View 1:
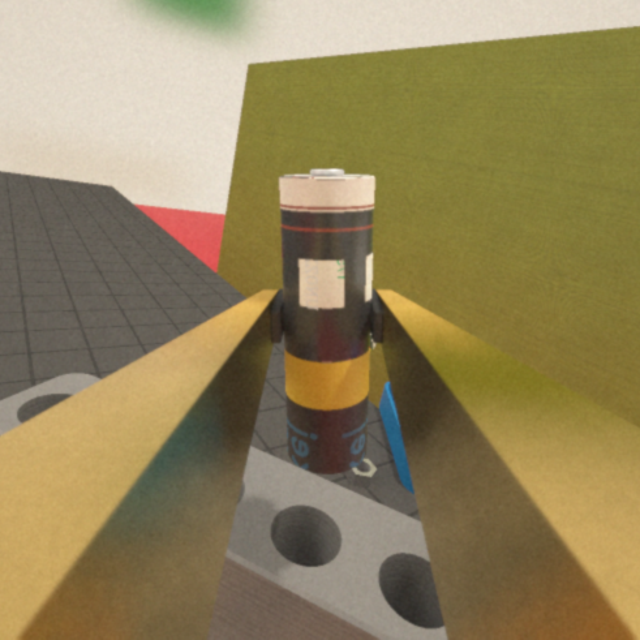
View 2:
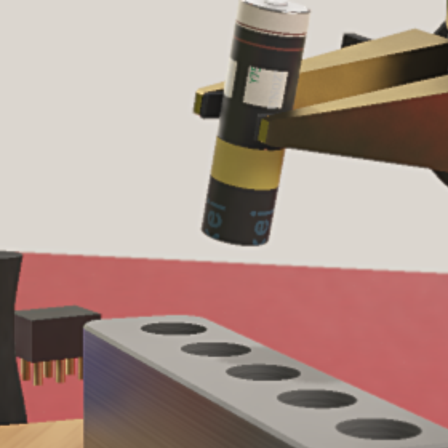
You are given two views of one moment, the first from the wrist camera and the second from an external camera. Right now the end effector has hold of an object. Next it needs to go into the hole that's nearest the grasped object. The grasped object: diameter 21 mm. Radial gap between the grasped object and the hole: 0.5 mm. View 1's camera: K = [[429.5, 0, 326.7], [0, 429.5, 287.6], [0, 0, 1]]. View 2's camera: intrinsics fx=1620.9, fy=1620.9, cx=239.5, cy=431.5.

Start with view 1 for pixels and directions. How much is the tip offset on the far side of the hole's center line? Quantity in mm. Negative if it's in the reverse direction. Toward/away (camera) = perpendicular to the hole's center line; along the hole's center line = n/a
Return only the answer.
-5.9

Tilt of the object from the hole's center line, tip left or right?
Right

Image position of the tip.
[327, 448]

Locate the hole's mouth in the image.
[306, 533]

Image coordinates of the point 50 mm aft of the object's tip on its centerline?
[327, 263]

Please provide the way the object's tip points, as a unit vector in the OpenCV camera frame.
[0.00, 0.96, 0.27]

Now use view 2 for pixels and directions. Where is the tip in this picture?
[234, 235]

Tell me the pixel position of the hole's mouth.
[215, 349]

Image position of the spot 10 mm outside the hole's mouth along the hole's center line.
[216, 317]

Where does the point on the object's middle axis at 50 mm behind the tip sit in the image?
[263, 72]

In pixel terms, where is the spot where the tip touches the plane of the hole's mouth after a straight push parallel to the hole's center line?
[232, 347]

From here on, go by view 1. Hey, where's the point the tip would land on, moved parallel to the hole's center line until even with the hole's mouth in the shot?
[301, 549]
